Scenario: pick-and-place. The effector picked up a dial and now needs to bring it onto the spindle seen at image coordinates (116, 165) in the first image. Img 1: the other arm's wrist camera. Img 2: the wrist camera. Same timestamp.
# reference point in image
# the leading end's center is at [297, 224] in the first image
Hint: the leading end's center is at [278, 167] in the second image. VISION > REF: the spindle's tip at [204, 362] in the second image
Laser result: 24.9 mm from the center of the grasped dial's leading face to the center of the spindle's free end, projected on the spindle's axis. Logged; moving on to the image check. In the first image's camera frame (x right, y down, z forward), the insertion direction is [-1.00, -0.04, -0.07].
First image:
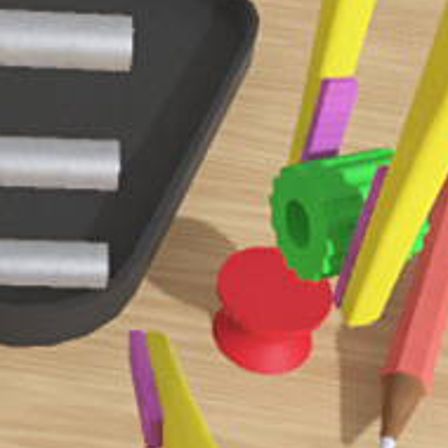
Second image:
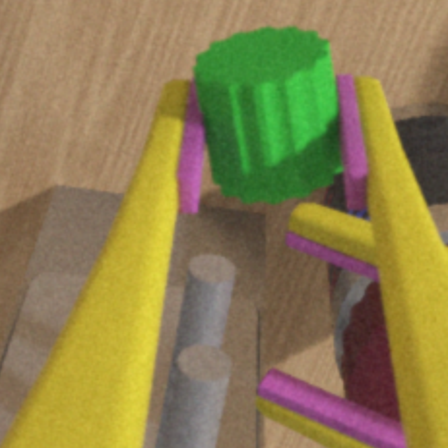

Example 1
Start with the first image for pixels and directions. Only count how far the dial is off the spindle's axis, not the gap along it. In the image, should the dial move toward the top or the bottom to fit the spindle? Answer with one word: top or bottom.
top

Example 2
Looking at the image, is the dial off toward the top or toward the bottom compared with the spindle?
It's off toward the bottom of the image.

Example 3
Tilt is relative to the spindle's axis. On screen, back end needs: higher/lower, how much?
Lower, 12.5°

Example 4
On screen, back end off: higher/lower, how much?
Higher, 12.5°

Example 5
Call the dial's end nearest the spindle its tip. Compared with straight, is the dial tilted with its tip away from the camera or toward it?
It's tilted with its tip toward the camera.

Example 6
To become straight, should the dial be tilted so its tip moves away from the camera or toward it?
It should be tilted so its tip moves away from the camera.
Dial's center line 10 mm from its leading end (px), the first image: [361, 210]
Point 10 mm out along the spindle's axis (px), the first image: [190, 168]
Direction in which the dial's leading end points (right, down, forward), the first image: [-0.94, 0.18, -0.29]
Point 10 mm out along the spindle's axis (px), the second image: [218, 293]
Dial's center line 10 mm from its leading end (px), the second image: [267, 93]
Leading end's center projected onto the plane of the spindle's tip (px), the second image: [243, 339]
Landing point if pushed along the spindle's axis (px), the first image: [114, 217]

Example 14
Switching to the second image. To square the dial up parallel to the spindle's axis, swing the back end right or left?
Right
